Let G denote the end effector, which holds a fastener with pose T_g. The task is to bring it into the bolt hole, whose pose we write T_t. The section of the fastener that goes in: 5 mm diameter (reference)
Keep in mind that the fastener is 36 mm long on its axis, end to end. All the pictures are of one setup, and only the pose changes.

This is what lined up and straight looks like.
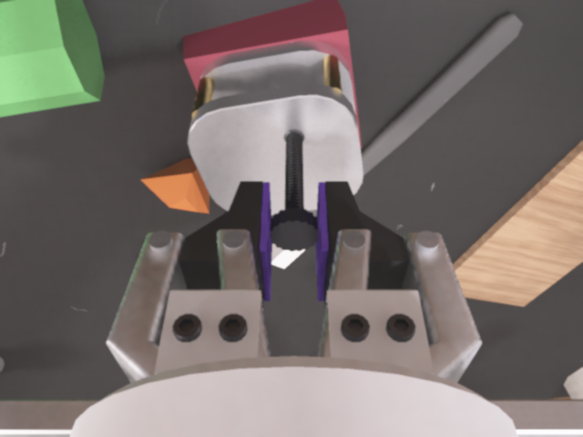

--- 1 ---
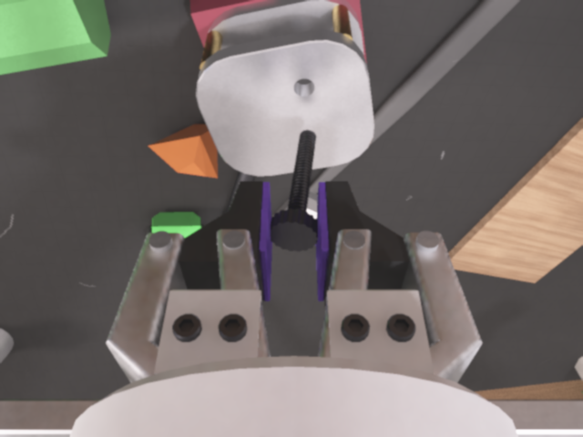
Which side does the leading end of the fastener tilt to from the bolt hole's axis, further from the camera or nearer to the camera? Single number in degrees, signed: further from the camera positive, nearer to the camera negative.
-1
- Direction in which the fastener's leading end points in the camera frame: [0.12, -0.77, 0.62]
